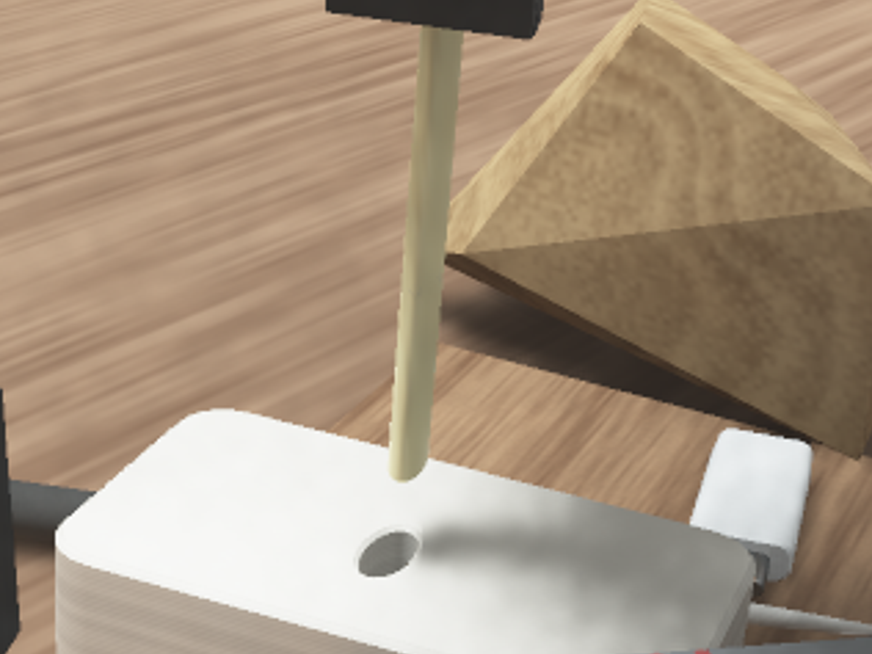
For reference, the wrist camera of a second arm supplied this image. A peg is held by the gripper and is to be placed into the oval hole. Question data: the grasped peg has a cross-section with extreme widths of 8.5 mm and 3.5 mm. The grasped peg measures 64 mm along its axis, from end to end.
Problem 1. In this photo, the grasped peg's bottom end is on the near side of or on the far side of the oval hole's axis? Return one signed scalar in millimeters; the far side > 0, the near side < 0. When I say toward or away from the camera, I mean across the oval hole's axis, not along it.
0.6
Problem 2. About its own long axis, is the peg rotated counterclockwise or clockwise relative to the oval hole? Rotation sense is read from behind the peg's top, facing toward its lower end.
Counterclockwise
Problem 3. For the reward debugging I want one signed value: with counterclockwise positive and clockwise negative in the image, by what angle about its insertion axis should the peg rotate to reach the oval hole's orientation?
-11°
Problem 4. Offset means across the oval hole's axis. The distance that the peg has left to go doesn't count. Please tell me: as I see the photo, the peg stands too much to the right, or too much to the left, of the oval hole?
Too much to the right
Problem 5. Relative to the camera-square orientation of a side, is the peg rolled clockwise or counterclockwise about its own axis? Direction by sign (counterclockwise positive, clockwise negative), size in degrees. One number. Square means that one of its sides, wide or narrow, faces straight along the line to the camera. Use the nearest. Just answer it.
-9
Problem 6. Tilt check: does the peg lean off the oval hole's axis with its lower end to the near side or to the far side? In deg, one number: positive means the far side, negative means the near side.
0
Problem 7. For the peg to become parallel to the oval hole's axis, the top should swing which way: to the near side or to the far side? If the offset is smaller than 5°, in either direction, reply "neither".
neither
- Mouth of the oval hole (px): x=388, y=550
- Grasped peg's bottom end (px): x=408, y=462
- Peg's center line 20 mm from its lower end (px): x=423, y=269
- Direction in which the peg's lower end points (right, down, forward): [-0.10, 0.88, 0.46]
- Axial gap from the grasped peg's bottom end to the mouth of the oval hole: 9.5 mm
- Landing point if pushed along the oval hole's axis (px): x=401, y=548
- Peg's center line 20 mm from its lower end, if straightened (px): x=423, y=269
